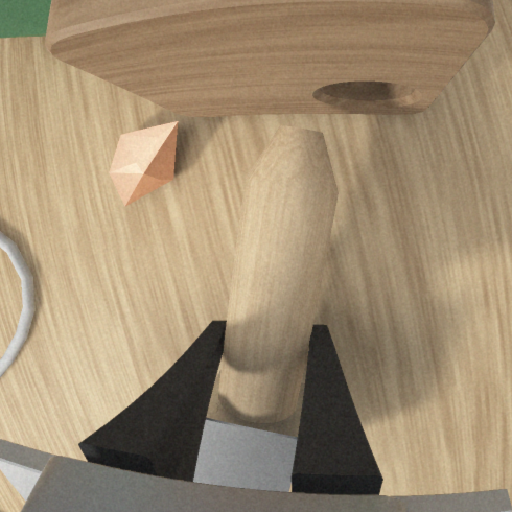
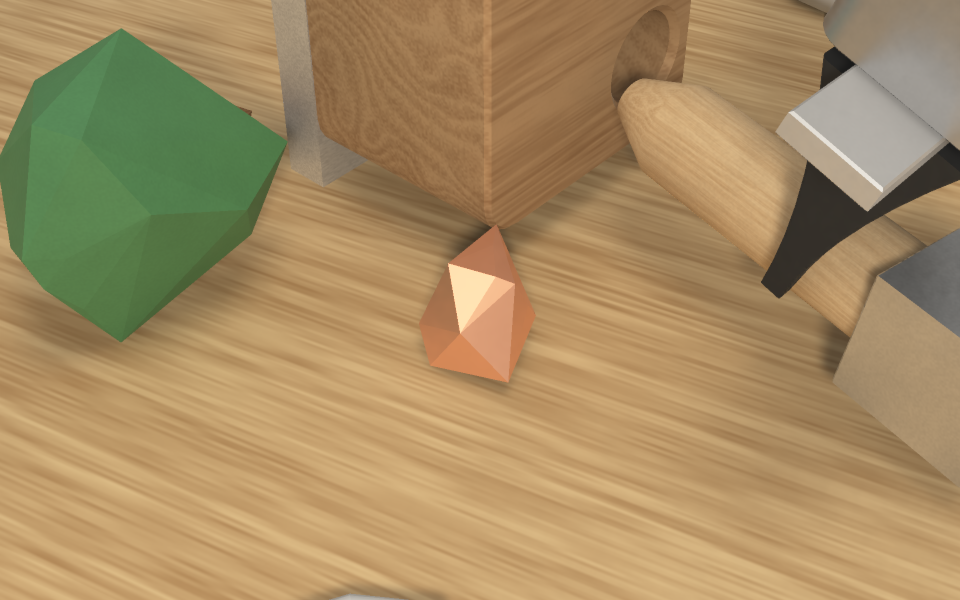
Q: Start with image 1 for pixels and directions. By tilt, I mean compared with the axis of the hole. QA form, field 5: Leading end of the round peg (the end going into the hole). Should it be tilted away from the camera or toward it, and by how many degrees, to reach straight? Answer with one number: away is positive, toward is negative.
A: 7°
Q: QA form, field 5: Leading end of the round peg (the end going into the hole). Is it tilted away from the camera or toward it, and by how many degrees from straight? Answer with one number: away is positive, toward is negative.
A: -7°
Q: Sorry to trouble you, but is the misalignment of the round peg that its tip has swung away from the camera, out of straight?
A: No
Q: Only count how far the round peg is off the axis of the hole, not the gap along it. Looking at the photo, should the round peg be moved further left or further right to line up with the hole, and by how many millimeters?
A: Further right, 18.1 mm
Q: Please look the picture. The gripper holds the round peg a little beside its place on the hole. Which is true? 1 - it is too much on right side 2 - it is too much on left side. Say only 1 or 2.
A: 2
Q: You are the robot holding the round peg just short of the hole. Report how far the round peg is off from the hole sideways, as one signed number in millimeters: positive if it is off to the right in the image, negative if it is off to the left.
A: -18.1 mm
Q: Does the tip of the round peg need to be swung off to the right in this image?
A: No.
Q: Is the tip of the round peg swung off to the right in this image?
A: Yes.
